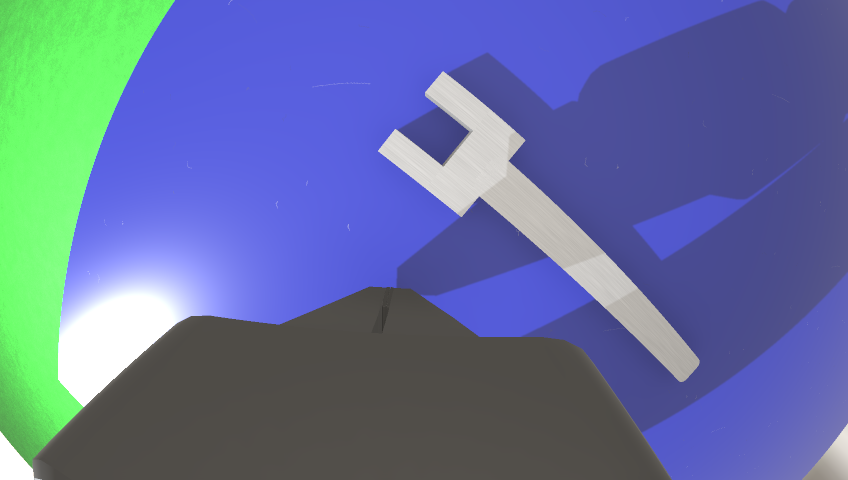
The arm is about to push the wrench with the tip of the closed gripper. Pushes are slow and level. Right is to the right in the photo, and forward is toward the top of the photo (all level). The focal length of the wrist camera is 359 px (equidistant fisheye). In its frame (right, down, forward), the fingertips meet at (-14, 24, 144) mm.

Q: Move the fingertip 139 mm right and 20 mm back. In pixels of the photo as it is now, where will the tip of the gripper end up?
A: (669, 324)

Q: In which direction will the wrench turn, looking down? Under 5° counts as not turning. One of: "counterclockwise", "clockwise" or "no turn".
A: counterclockwise

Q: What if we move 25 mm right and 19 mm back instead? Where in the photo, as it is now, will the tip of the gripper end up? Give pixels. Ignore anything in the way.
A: (450, 340)

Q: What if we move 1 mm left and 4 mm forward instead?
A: (388, 290)

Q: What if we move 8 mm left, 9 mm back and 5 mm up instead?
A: (371, 325)

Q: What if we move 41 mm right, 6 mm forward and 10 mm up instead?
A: (497, 294)
